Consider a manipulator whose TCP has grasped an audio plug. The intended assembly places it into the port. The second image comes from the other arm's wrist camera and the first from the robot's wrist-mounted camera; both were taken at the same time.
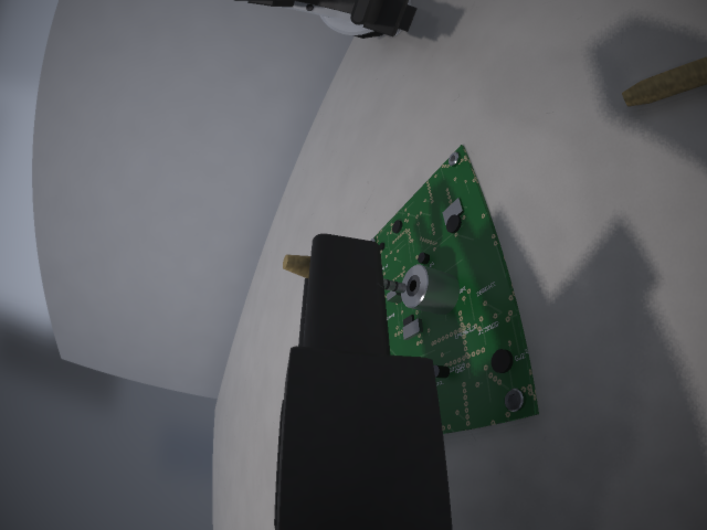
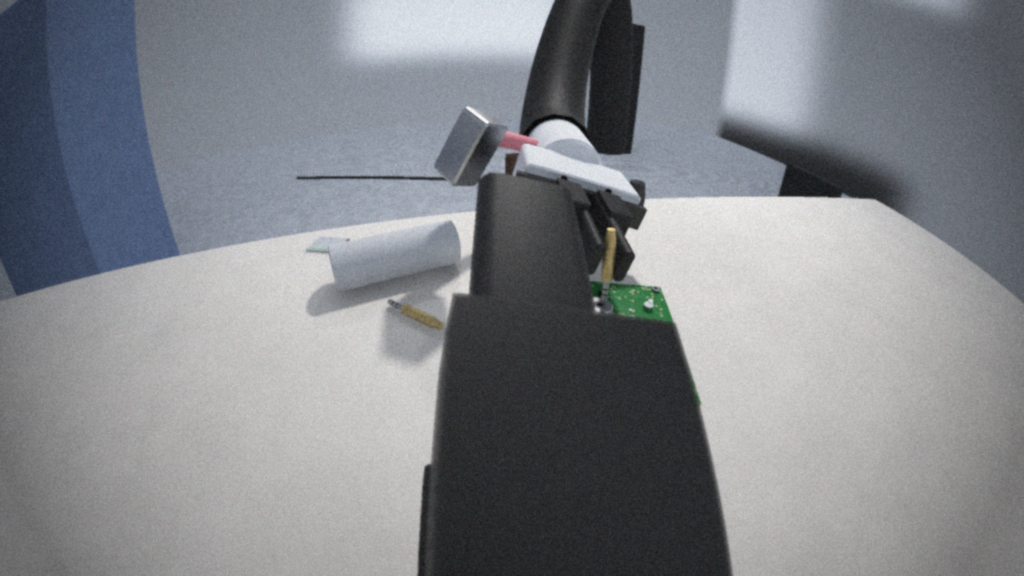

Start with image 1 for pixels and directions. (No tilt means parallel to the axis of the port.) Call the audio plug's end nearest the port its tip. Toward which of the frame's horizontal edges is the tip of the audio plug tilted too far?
Toward the top edge
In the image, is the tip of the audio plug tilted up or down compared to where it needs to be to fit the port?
up
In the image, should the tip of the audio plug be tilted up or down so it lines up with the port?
down
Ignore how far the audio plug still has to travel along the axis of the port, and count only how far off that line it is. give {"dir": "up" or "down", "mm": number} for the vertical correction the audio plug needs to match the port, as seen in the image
{"dir": "up", "mm": 1.7}
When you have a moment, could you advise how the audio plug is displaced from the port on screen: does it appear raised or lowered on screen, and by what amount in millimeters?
Lowered, 1.7 mm
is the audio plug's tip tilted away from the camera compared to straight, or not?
yes
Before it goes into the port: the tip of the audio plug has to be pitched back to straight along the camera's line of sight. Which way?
Toward the lens
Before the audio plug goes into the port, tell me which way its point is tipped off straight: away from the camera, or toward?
Away
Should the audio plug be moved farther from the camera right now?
No
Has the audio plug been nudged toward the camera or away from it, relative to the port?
Away from it
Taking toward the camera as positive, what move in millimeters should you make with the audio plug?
1.3 mm
